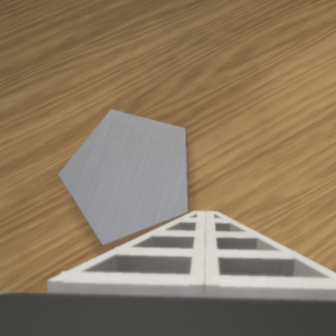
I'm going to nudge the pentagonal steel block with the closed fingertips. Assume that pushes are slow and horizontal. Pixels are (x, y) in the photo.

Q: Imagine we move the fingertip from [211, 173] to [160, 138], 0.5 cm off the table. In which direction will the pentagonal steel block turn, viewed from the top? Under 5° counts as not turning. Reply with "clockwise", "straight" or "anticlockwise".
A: anticlockwise
